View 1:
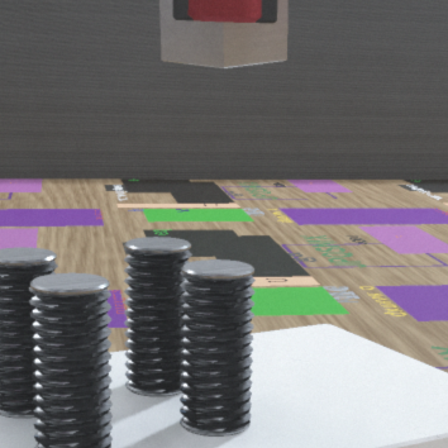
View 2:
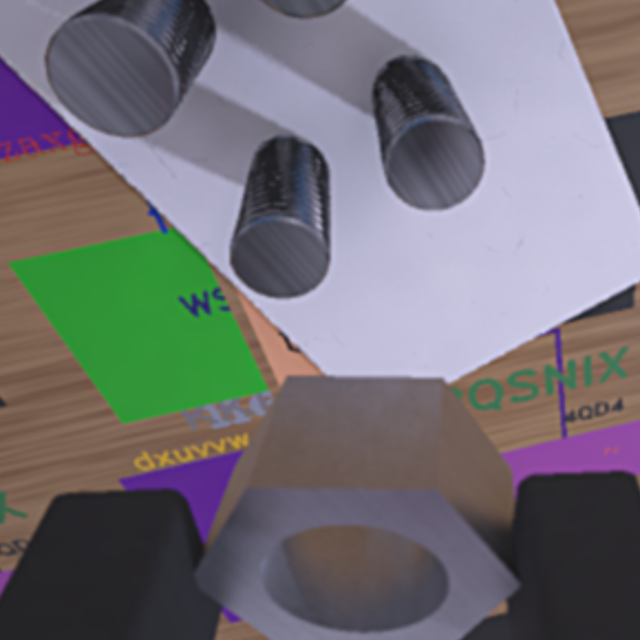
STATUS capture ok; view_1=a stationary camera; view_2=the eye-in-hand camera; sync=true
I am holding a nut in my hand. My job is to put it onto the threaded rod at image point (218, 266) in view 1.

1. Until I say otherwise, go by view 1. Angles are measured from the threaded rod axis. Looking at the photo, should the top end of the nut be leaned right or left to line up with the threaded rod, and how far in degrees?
Right, 2°
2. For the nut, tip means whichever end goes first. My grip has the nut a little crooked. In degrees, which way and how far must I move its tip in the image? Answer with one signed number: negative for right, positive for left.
2°
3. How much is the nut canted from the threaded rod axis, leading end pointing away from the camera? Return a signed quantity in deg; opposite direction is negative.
+10
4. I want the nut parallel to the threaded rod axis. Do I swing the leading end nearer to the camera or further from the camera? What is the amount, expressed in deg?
10° nearer
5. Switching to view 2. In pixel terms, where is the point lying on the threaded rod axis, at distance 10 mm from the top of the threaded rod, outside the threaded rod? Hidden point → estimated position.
[276, 296]
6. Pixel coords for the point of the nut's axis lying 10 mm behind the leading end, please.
[361, 547]
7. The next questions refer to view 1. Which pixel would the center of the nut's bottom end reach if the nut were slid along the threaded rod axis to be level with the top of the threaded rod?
[221, 255]
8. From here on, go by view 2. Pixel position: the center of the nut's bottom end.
[374, 465]
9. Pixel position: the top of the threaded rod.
[280, 261]
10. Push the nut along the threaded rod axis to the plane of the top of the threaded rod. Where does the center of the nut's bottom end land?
[358, 257]
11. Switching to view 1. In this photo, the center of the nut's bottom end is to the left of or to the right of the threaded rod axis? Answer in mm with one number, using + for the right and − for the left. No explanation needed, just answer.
+0.7
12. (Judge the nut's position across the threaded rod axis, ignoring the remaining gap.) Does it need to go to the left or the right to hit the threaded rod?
left
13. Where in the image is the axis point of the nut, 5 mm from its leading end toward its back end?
[224, 29]
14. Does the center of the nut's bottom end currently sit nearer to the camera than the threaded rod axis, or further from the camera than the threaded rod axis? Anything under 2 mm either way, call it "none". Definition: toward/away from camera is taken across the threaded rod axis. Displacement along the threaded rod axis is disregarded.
further
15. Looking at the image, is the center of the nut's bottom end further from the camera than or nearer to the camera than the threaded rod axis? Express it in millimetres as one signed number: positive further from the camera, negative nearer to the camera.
+12.3
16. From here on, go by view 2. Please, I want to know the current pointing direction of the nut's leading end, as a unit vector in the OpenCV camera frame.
[0.00, -0.57, 0.82]
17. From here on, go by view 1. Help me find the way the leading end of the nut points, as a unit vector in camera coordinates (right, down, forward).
[0.00, 0.90, 0.44]
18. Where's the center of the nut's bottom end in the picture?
[224, 53]
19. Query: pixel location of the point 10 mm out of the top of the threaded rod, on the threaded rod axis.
[218, 219]
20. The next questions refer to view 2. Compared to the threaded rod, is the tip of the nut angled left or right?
Right.
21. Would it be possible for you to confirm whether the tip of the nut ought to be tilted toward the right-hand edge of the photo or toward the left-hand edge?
It ought to be tilted toward the left-hand edge.
